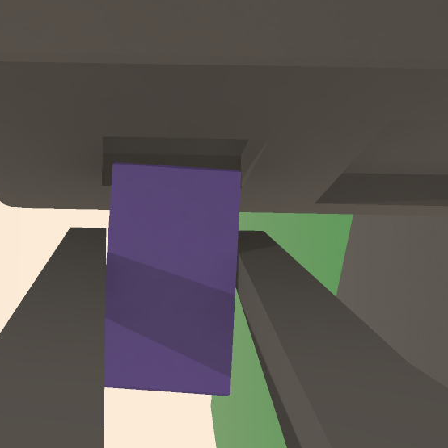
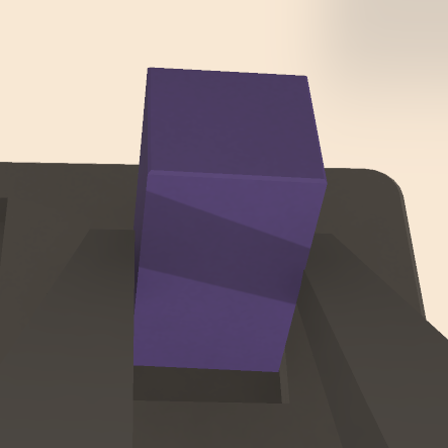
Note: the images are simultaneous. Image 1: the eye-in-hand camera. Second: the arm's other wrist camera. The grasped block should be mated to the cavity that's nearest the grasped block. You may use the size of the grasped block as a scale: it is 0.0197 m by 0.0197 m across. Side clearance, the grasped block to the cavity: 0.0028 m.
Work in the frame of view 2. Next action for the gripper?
Tilt the grasped block's rear end 9 degrees toward the viewer, pivoting on its leading end. Then slide it straight in.
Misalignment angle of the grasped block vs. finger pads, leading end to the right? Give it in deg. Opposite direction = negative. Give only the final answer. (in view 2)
-3
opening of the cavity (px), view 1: (177, 164)
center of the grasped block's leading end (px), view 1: (171, 176)
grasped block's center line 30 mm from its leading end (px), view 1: (161, 359)
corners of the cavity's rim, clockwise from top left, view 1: (102, 136), (269, 139), (241, 188), (101, 186)
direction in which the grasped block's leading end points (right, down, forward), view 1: [0.07, -0.99, 0.10]
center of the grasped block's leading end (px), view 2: (200, 313)
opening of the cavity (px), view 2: (192, 320)
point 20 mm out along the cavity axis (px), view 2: (202, 236)
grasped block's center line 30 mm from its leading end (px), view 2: (227, 148)
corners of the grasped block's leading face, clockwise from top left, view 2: (130, 258), (265, 265), (277, 373), (129, 366)
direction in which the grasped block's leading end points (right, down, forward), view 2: [-0.05, 0.71, 0.70]
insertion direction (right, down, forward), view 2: [0.00, 0.60, 0.80]
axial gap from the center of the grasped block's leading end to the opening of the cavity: 2.0 mm
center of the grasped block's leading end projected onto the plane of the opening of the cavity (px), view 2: (199, 321)
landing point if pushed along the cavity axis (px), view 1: (171, 164)
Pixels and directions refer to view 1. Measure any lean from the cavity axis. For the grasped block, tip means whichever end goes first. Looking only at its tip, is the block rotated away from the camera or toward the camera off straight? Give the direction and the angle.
Toward the camera, 8°
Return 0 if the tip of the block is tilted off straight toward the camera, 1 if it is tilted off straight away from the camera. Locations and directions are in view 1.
0
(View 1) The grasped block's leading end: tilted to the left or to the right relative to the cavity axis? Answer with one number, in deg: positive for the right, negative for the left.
3
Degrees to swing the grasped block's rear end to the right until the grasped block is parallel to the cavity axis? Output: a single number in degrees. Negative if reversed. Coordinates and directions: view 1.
3
